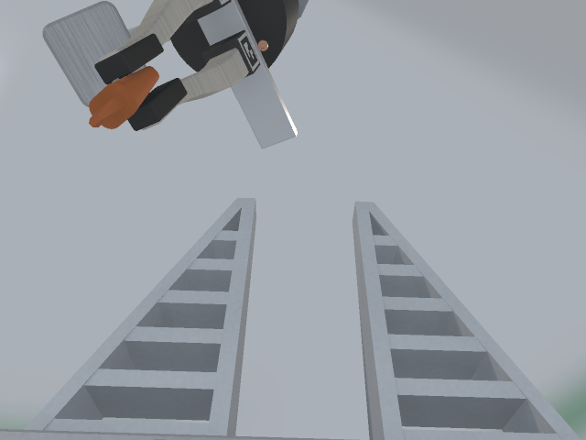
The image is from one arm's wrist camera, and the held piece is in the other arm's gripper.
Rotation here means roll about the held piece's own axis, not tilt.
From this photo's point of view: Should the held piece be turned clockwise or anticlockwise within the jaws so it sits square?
Clockwise

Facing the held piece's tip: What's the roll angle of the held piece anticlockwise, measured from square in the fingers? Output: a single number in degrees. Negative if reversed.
13.2

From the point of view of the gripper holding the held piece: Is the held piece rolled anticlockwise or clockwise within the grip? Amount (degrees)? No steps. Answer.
Clockwise, 13.2°
